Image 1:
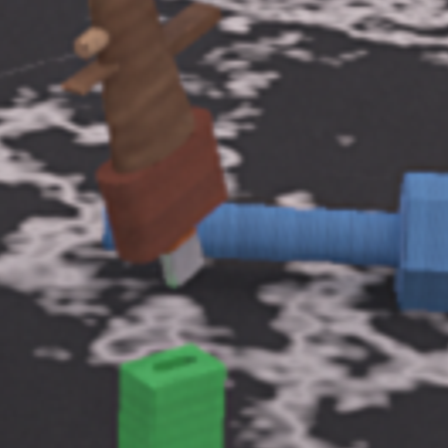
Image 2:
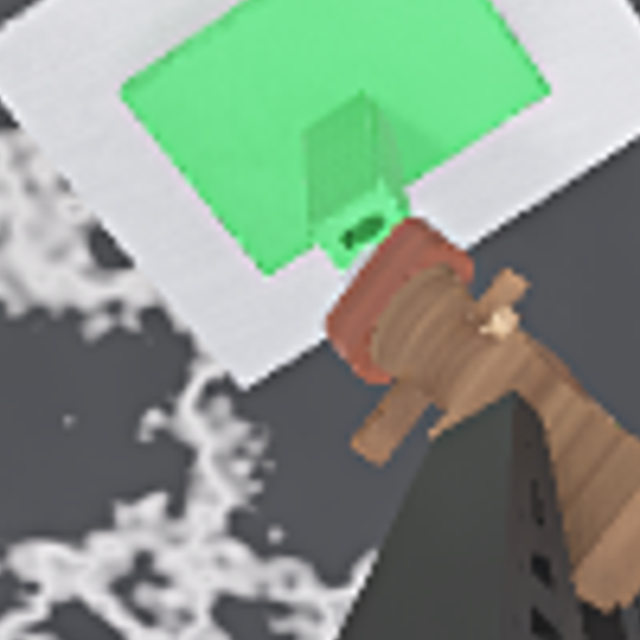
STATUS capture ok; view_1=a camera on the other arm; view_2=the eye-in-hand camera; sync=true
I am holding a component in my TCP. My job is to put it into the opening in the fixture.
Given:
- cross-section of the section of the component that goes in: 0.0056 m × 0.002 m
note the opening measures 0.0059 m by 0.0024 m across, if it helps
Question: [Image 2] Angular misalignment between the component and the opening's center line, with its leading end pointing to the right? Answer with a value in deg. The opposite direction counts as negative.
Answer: -14.5
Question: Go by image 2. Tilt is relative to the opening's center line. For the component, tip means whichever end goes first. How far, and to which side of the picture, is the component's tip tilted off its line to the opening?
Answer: 14.5° to the left
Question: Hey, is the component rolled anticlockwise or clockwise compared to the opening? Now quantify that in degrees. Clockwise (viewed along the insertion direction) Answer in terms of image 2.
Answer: Unclear from this view: probably between 4.0° anticlockwise and 39.0° anticlockwise. A closer look or another angle would help.
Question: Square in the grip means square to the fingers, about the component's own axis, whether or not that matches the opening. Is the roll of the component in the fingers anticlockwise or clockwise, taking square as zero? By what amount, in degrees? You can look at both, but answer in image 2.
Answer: Unclear from this view: probably between 0.0° and 35.0° anticlockwise. A closer look or another angle would help.
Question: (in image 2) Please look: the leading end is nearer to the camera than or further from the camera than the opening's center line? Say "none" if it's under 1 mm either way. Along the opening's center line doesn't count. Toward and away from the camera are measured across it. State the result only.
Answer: Nearer
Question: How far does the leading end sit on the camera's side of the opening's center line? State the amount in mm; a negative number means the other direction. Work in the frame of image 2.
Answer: 2.3
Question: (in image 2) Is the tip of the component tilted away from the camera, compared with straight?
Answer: Yes
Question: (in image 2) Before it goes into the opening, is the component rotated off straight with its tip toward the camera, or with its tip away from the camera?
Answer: It's rotated with its tip away from the camera.
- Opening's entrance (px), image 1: (173, 362)
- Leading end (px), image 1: (185, 273)
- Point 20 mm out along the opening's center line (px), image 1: (178, 202)
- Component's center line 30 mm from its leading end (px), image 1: (128, 35)
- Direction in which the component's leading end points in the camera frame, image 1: [0.17, 0.79, 0.59]
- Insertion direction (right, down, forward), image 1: [-0.06, 0.89, 0.46]
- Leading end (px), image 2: (362, 263)
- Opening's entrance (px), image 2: (362, 231)
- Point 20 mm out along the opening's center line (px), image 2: (376, 315)
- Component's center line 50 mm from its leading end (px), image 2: (546, 447)
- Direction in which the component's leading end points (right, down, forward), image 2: [-0.38, -0.16, 0.91]
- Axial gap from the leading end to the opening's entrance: 12.4 mm
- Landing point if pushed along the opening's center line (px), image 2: (354, 214)
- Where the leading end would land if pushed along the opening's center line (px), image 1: (182, 371)
